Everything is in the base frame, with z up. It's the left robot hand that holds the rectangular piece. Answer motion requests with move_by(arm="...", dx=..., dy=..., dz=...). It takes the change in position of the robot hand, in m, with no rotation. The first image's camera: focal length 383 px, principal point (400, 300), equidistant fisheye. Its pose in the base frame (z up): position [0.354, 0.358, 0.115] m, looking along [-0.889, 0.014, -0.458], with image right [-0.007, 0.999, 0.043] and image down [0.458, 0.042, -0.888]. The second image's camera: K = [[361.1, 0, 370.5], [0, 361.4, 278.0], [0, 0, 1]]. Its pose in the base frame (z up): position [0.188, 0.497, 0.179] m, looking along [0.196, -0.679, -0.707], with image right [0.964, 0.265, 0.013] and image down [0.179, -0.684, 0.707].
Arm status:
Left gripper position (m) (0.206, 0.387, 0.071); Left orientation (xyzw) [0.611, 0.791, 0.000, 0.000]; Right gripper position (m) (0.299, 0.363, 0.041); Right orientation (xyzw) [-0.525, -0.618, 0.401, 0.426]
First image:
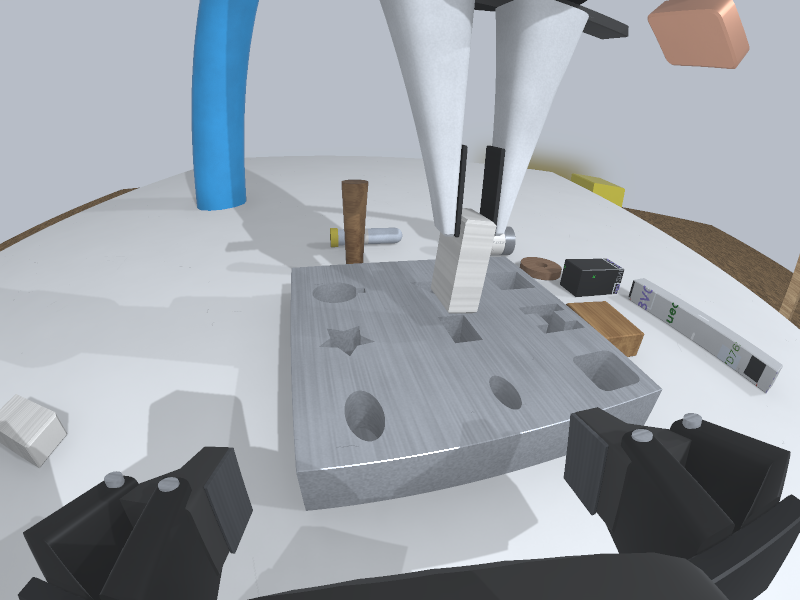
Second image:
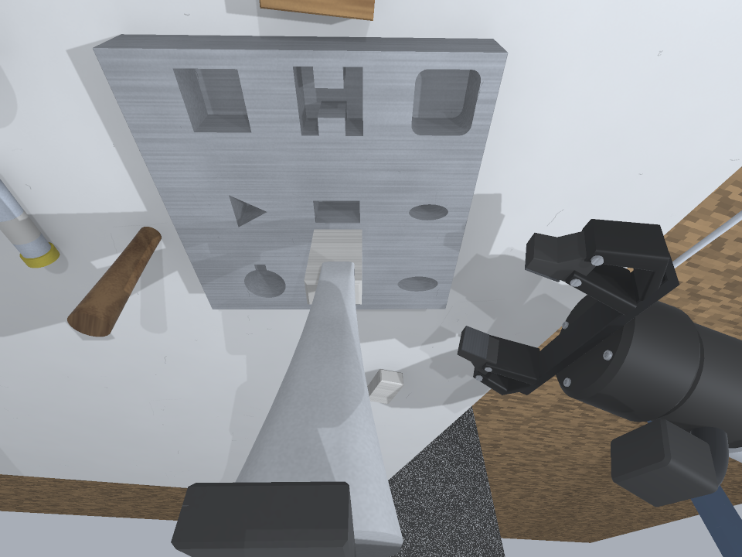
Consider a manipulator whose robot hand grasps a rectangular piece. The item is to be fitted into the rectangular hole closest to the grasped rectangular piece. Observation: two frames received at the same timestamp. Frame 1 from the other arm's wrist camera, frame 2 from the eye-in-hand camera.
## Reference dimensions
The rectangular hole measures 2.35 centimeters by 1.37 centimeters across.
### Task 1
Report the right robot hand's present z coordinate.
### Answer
0.041
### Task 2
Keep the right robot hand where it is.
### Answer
move_by(arm="right", dx=0.000, dy=0.000, dz=0.000)
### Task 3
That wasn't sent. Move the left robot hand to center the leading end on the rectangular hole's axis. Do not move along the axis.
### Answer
move_by(arm="left", dx=-0.003, dy=0.005, dz=0.000)
